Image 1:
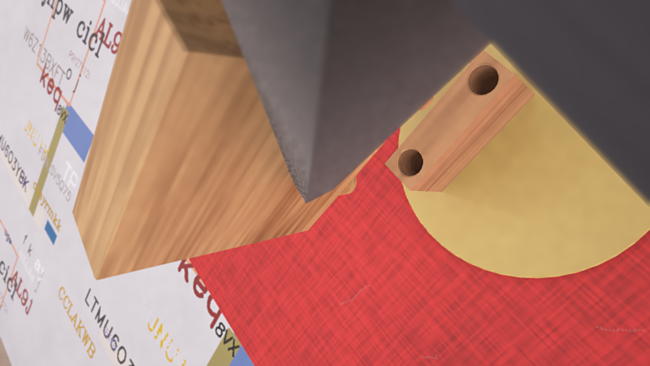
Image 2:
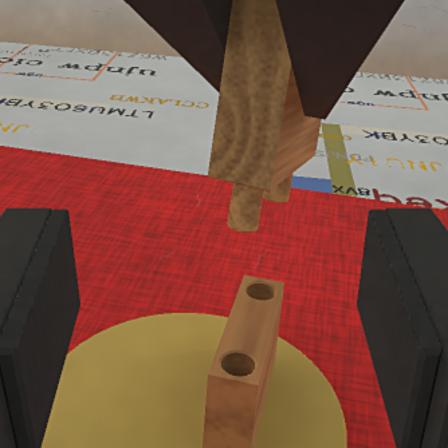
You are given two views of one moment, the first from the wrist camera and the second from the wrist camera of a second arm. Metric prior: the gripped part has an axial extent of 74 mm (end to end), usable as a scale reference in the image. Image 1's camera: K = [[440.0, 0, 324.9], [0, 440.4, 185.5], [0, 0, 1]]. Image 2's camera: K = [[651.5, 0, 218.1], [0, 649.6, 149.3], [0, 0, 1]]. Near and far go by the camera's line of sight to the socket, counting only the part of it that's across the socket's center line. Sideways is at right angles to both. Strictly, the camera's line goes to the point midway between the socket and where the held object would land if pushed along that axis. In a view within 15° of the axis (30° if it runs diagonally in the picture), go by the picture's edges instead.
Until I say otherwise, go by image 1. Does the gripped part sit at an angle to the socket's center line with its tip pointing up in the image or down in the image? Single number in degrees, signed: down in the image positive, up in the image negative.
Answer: -10

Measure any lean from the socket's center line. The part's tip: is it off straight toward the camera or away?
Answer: Toward, by 7°.

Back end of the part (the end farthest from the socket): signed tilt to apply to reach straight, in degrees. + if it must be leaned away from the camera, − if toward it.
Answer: -7°

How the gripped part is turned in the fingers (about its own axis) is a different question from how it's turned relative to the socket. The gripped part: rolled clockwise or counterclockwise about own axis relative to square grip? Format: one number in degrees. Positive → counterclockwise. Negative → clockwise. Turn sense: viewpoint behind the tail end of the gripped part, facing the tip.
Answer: 0

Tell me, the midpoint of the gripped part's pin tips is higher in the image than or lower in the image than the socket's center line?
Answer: Lower

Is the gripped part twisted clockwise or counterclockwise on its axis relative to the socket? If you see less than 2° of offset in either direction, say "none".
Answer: Clockwise

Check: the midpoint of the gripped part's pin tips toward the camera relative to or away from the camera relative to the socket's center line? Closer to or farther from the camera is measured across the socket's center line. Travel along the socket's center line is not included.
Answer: Away
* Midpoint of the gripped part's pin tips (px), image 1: (381, 140)
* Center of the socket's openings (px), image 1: (444, 122)
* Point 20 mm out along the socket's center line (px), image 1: (420, 113)
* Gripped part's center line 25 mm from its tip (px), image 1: (319, 143)
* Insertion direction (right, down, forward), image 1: [0.58, 0.03, 0.81]
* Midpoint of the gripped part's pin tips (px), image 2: (260, 212)
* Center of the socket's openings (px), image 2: (250, 323)
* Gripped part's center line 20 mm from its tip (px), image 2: (270, 149)
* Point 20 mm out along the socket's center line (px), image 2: (256, 268)
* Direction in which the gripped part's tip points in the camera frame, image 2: [-0.14, 0.97, 0.20]
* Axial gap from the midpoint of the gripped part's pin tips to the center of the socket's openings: 33 mm
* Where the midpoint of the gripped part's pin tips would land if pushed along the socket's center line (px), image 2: (251, 301)
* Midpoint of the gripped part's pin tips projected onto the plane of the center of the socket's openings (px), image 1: (426, 151)
